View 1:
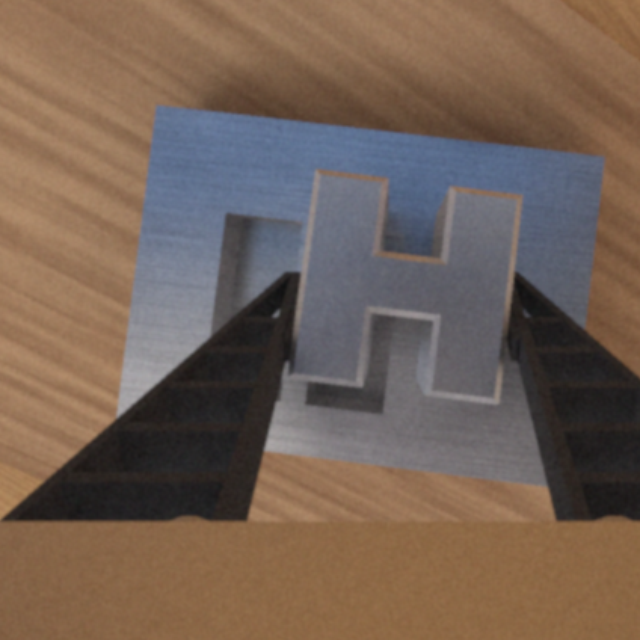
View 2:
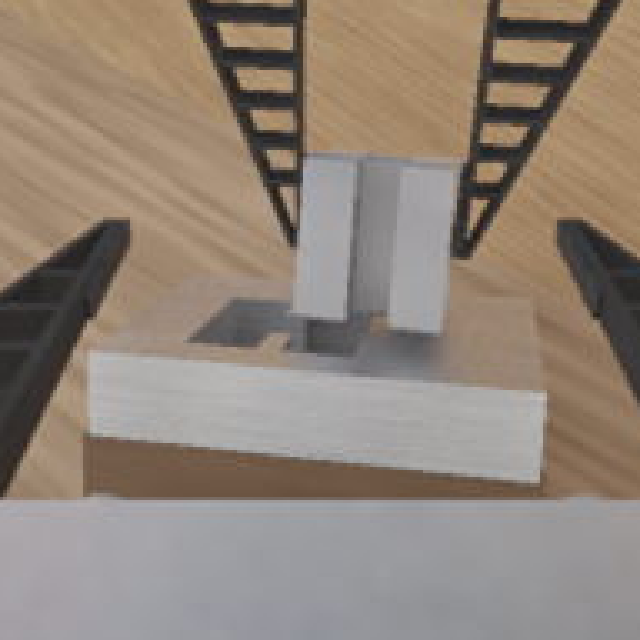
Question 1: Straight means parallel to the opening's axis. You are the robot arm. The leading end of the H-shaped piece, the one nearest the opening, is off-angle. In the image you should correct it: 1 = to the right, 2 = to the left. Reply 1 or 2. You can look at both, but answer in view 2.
1
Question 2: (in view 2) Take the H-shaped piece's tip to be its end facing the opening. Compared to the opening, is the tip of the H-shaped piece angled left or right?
Left.
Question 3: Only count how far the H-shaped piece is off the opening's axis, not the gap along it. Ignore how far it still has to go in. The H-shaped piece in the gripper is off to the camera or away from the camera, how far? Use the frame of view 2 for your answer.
Away from the camera, 3 mm.
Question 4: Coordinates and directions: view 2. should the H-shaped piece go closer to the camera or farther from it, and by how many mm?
closer to the camera, 3 mm
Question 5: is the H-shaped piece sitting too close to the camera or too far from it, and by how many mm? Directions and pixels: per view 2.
too far from the camera, 3 mm
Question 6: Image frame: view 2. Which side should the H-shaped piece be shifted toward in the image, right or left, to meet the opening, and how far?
Left, 22 mm
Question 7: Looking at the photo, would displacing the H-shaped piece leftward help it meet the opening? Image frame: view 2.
Yes
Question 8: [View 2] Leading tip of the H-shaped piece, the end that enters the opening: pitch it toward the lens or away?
Away
